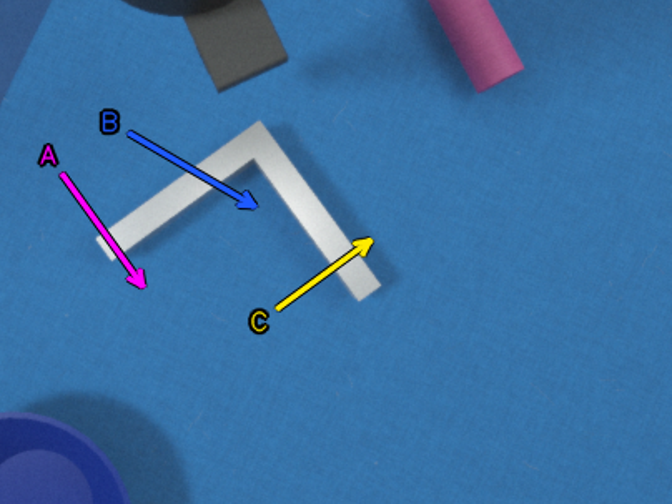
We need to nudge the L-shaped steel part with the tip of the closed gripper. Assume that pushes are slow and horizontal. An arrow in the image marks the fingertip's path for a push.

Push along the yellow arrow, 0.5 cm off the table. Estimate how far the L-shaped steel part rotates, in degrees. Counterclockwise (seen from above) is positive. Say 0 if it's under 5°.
23
